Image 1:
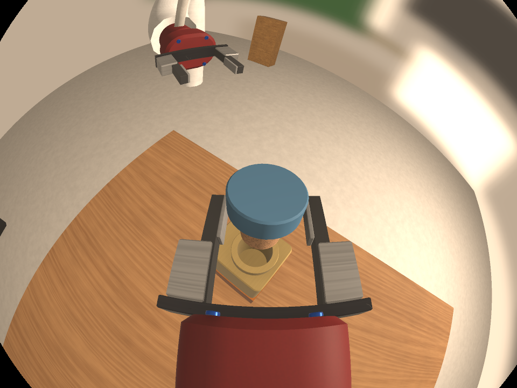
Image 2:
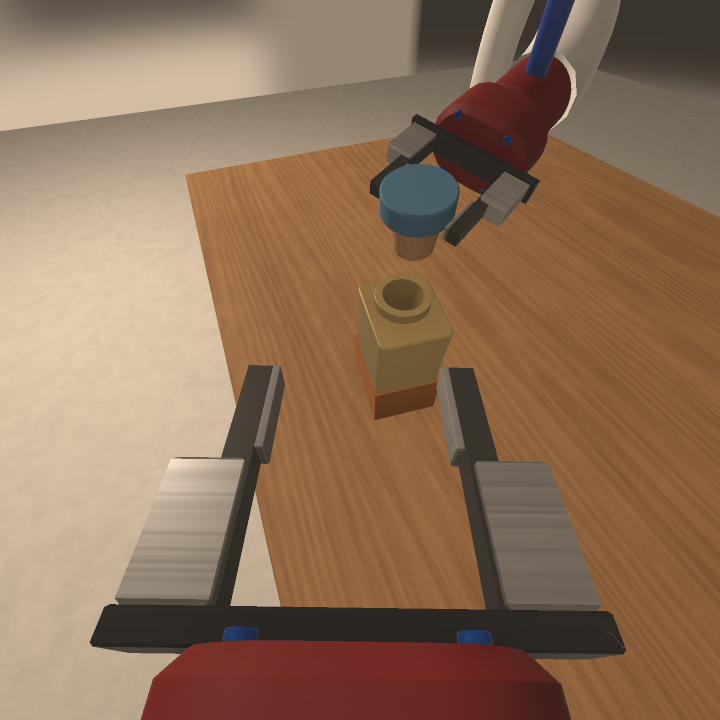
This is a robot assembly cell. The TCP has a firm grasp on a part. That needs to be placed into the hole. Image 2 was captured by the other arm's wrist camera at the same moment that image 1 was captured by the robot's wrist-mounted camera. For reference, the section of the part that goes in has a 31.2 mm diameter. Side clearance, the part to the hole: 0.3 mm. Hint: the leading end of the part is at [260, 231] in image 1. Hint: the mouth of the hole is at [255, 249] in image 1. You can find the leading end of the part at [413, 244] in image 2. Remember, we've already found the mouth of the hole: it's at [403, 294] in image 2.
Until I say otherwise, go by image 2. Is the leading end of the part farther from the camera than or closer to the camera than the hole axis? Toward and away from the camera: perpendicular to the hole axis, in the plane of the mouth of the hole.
Farther

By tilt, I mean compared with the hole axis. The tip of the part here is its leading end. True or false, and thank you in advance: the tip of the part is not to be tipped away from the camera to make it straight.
True

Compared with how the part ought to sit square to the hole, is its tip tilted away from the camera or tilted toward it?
Away from the camera

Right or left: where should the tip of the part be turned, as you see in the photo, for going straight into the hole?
left

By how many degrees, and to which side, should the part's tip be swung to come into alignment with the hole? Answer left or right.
2 degrees, left
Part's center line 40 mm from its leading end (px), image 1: [267, 190]
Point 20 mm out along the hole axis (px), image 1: [257, 241]
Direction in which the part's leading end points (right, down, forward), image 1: [-0.12, 0.69, 0.71]
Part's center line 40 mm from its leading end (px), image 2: [419, 190]
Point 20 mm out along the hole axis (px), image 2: [406, 274]
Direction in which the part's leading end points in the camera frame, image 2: [0.05, 0.46, 0.89]
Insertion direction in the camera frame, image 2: [-0.01, 0.54, 0.84]
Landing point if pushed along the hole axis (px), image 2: [405, 292]
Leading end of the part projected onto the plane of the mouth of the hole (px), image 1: [255, 252]

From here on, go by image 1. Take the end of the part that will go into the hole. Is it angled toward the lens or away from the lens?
Toward the lens
